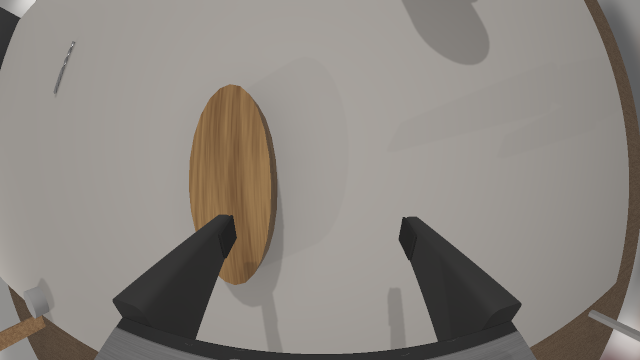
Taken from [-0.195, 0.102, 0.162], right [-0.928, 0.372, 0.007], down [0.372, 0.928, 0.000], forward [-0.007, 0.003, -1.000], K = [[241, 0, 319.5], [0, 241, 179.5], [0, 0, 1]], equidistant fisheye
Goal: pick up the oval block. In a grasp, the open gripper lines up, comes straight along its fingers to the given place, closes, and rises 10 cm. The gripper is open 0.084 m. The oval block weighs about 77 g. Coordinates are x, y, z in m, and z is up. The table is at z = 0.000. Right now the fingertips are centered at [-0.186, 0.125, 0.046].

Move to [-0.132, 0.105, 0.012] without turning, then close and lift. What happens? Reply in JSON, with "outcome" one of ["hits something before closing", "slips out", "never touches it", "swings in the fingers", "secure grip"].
{"outcome": "secure grip"}

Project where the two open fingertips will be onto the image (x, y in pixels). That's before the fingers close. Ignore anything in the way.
[178, 215] and [294, 221]

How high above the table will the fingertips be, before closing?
0.012 m
